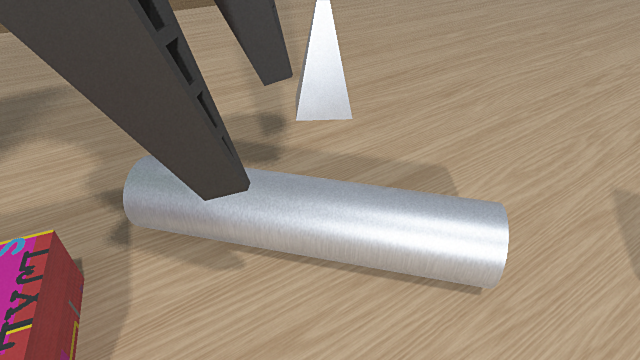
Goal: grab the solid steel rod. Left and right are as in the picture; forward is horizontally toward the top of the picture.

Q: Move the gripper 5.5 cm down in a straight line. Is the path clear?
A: Yes.
